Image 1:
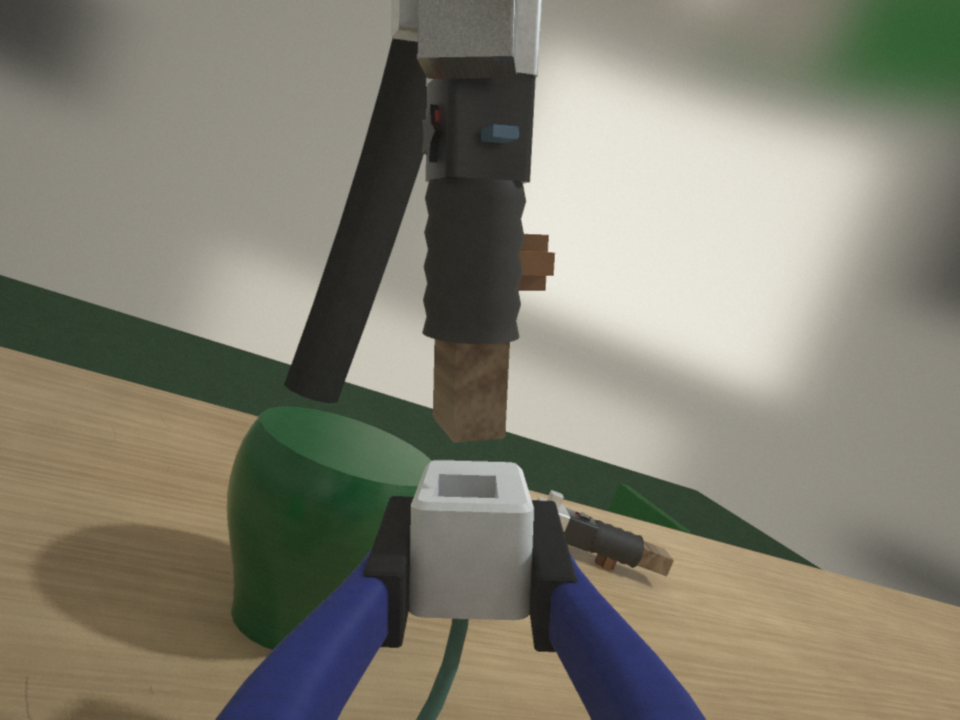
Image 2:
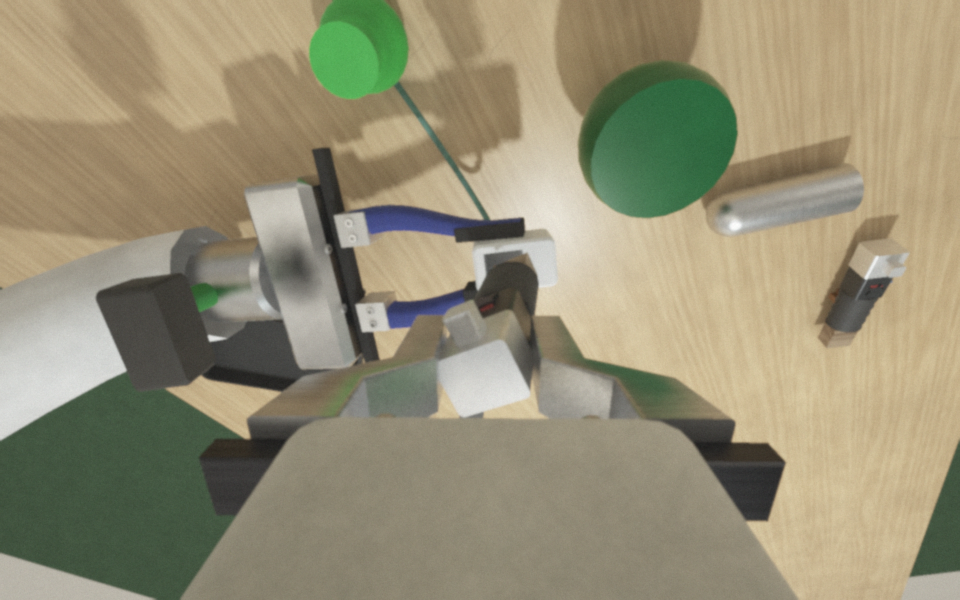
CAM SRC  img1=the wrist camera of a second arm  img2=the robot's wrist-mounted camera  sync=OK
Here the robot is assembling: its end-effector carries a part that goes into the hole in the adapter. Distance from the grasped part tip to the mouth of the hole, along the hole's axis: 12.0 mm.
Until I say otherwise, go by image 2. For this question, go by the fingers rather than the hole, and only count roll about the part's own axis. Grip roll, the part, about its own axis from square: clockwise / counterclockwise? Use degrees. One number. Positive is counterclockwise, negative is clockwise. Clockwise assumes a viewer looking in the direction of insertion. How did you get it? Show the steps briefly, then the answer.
Across its tip, its midline runs from (499, 277) to (532, 263)
Square in the fingers, that would run from (497, 269) to (533, 271)
So it's rolled about 26° counterclockwise
Answer: 26
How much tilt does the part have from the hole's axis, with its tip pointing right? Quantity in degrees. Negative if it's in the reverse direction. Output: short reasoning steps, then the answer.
Tip at (515, 270)
50 mm back along its center line: (501, 313)
If it were straight, that would be at (524, 310)
The difference has a component of 22.2 px left
At about 2.84 px/mm, that's 22.2 / 2.84 = 7.8 mm
Its rear end leans asin(7.8 / 50) = 9° that way, so its tip points right
Answer: 9
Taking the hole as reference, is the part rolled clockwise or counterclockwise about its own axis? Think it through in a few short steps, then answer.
Across its tip, its midline runs from (499, 277) to (532, 263)
Matched to the hole, that would run from (497, 271) to (533, 269)
So it's rolled about 19° counterclockwise
Answer: counterclockwise
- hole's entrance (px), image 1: (466, 485)
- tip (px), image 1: (467, 428)
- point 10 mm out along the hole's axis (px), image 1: (468, 441)
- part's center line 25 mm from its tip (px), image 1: (471, 321)
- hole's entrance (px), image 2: (504, 265)
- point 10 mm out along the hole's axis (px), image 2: (505, 270)
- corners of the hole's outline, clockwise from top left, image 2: (483, 254), (522, 249), (525, 276), (486, 280)
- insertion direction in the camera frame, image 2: [0.02, -0.35, 0.94]
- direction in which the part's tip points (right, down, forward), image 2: [0.17, -0.37, 0.91]
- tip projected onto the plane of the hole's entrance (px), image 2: (513, 263)
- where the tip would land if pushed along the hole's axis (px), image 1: (465, 479)
